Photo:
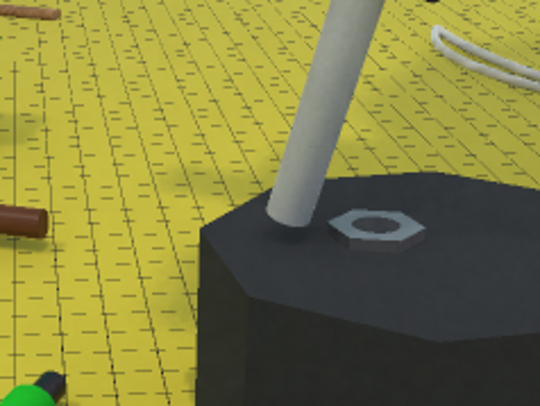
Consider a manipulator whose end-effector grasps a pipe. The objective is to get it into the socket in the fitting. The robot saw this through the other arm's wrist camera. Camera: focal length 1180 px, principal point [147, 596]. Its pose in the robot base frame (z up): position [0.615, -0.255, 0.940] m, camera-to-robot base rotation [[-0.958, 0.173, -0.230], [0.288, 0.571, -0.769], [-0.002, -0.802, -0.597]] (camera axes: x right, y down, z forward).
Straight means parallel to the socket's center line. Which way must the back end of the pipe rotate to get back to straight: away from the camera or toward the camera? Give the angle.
Away from the camera, 7.5°

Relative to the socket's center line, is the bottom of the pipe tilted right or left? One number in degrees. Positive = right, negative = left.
-13.5

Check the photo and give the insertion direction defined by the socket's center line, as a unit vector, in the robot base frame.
[0.00, 0.00, -1.00]

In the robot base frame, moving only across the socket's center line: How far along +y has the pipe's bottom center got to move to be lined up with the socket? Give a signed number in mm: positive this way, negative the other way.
2.9

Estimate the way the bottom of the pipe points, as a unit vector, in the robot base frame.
[0.16, -0.21, -0.96]

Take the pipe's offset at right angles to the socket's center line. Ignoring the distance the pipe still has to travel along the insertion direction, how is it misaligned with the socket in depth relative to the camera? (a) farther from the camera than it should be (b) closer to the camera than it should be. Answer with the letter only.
b

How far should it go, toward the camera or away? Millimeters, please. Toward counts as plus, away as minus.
-3.6 mm
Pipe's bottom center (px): [288, 214]
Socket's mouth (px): [376, 224]
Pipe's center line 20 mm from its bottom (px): [328, 92]
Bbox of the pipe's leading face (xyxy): [266, 202, 310, 226]
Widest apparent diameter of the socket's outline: 49 px
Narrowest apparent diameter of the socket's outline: 16 px
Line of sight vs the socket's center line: 71.2 degrees
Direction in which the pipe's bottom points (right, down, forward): [-0.21, 0.68, 0.70]
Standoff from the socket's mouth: 2.2 mm
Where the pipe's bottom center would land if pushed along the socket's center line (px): [287, 227]
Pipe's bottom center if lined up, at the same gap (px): [377, 211]
